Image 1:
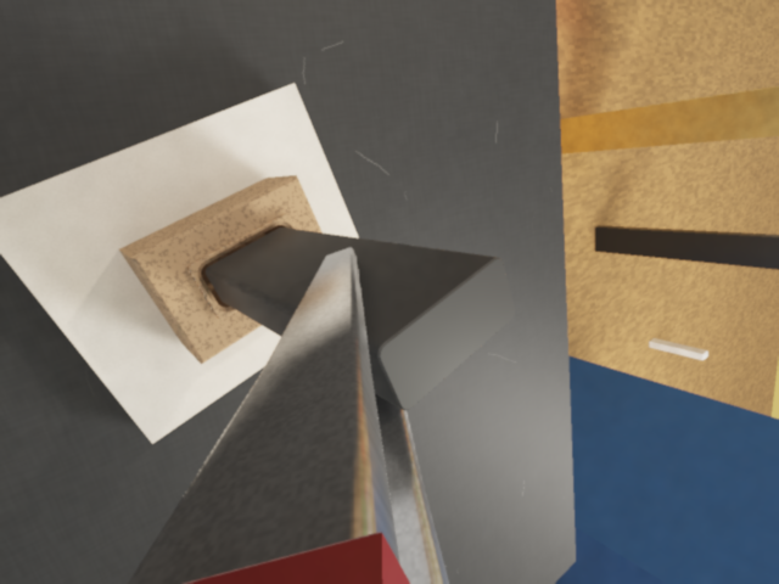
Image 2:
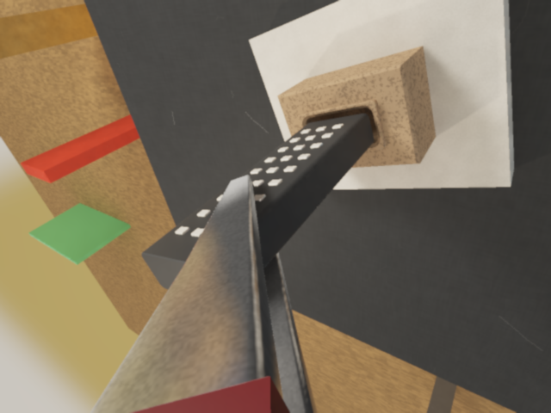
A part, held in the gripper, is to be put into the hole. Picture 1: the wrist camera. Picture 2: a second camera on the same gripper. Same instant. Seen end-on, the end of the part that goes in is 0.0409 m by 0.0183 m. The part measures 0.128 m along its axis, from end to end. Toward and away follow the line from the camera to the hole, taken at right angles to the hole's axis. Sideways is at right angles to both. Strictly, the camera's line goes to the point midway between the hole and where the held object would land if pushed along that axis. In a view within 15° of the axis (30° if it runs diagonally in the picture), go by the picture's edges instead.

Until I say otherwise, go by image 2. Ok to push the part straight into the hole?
Yes. It's lined up and straight, so guide it straight in.
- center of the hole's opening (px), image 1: (255, 265)
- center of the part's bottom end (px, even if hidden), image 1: (254, 264)
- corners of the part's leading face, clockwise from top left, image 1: (204, 269), (283, 226), (299, 259), (224, 304)
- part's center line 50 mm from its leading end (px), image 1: (304, 280)
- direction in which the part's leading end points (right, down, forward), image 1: [-0.59, -0.17, 0.79]
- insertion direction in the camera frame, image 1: [-0.59, -0.16, 0.79]
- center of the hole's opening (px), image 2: (338, 131)
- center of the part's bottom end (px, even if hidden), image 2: (339, 132)
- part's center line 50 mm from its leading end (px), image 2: (296, 172)
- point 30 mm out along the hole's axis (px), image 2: (314, 153)
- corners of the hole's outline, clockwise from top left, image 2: (302, 119), (370, 107), (378, 144), (312, 151)
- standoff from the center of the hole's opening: 0.0002 m
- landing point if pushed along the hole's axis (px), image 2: (339, 132)
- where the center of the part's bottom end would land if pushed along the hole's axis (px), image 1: (254, 264)

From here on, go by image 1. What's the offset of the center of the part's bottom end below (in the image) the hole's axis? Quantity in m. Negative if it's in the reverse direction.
-0.0005
